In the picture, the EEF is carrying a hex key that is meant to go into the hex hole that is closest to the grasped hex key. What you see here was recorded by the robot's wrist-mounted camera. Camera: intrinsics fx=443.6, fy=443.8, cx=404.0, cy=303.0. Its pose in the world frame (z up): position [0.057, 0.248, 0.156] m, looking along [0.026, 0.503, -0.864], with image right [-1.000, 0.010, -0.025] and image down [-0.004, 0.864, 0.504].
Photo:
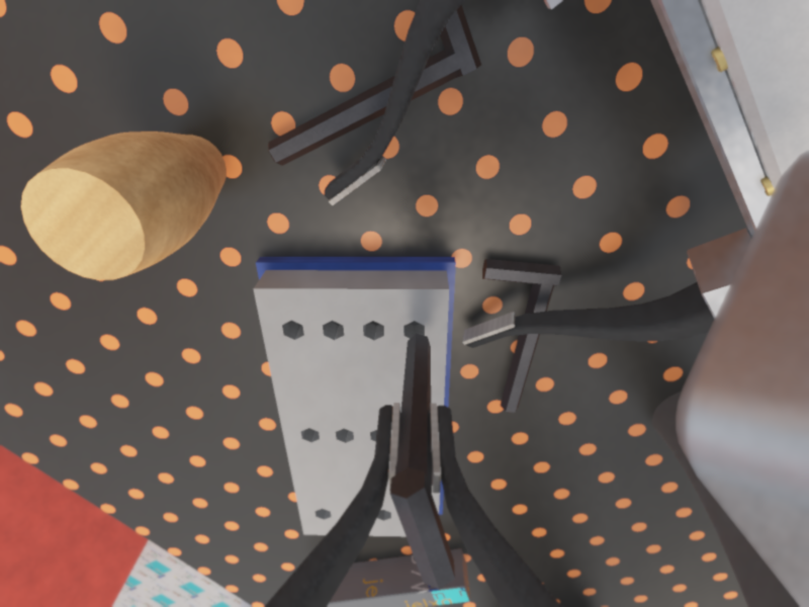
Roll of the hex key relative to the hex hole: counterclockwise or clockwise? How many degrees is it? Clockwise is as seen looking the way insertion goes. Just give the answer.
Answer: counterclockwise, 15°
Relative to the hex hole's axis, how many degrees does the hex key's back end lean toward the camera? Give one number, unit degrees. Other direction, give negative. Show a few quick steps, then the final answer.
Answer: Tip at (419, 343)
50 mm back along its center line: (415, 437)
If it were straight, that would be at (419, 454)
The difference has a component of 15.9 px toward the camera
At about 2.72 px/mm, that's 15.9 / 2.72 = 5.8 mm
Its back end leans asin(5.8 / 50) = 7° that way, so its tip points away from the camera
So: +7
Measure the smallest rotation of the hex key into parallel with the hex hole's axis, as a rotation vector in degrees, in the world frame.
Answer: [-7, -1, 0]
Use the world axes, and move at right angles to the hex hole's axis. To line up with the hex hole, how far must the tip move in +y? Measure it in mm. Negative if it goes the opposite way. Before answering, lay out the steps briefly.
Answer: Move right ≈ -1.8 mm, along [-1.00, 0.00, 0.00]
Move away from the camera ≈ 0.5 mm, along [0.00, 1.00, 0.00]
y: -1.8 × 0.0 + 0.5 × 1.0 = 0.5 mm
So: +0.5
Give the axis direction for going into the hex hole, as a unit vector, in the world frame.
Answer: [0.00, 0.00, -1.00]
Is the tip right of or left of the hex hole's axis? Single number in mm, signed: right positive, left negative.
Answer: +1.8
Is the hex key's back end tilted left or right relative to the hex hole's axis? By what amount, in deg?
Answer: left, 1°
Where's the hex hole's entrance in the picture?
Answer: (414, 330)
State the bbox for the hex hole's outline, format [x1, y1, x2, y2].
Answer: [403, 321, 424, 340]
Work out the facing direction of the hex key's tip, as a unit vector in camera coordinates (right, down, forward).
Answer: [0.05, -0.40, 0.92]
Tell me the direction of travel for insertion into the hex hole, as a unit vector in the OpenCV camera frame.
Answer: [0.02, -0.50, 0.86]
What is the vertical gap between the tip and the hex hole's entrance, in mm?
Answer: 8.6 mm
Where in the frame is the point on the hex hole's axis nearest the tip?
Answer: (414, 344)
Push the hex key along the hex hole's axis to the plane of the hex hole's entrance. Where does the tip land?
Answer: (419, 329)
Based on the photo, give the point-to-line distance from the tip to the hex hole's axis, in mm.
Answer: 1.8 mm
